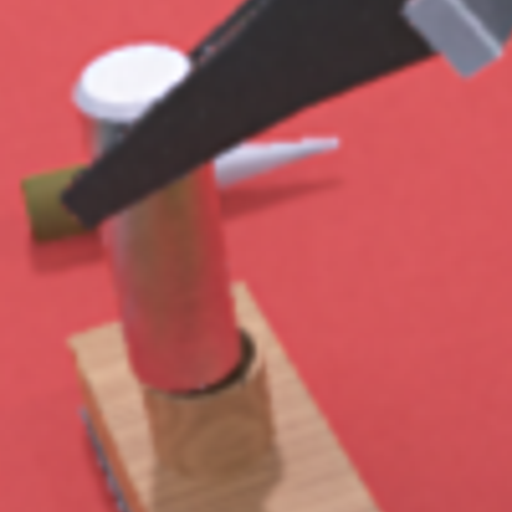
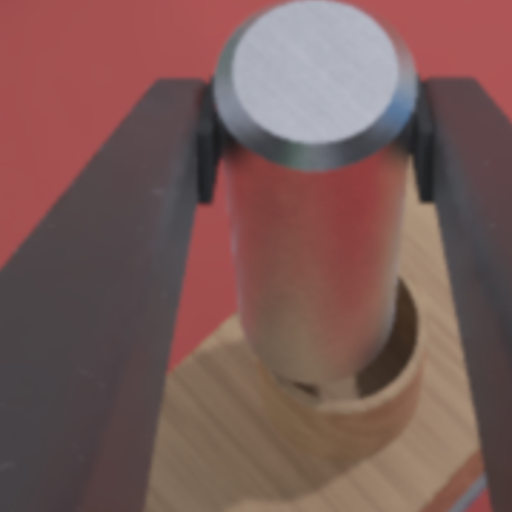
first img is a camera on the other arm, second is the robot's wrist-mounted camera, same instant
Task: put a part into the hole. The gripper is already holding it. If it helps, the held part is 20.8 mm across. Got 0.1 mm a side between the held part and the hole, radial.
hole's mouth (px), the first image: [199, 357]
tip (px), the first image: [186, 361]
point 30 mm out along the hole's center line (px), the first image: [177, 225]
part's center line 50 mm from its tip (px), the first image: [145, 131]
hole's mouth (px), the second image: [341, 323]
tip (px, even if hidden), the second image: [316, 312]
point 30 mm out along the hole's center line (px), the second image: [344, 222]
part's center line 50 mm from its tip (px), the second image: [315, 124]
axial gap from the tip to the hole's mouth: 1.6 mm
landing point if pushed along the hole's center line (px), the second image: [316, 316]
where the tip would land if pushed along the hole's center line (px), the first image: [187, 368]

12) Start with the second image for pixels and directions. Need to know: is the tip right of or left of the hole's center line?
left

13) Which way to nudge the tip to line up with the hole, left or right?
right

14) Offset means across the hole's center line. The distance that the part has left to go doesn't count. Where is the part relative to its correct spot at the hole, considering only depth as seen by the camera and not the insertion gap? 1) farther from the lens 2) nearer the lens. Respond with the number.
1

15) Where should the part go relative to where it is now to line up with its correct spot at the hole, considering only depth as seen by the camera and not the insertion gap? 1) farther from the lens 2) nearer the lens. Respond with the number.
2

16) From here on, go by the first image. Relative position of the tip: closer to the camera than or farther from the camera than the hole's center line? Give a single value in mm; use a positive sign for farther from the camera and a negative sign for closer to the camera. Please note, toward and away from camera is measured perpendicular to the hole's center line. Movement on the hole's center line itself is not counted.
-2.4
